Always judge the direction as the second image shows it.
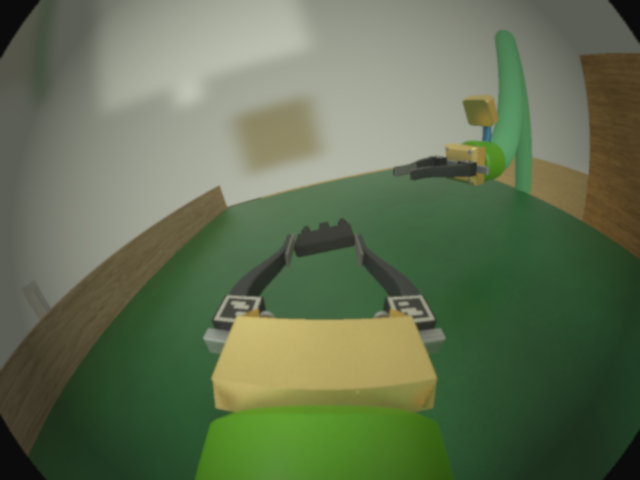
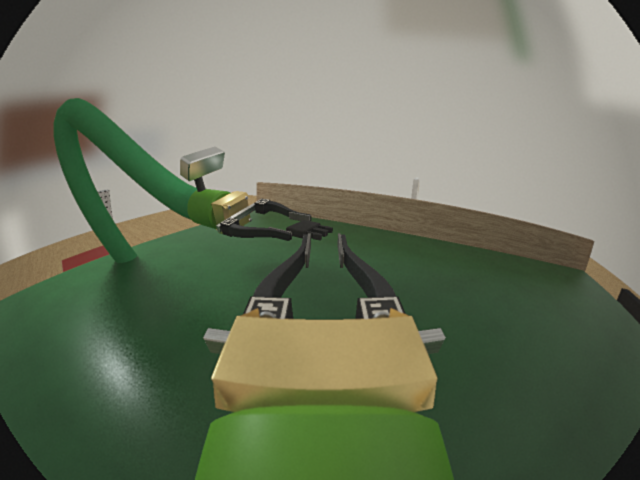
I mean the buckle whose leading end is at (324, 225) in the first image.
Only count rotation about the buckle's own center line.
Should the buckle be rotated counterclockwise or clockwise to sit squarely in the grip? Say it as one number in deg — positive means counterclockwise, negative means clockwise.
13

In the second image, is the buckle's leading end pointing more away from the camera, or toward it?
Toward
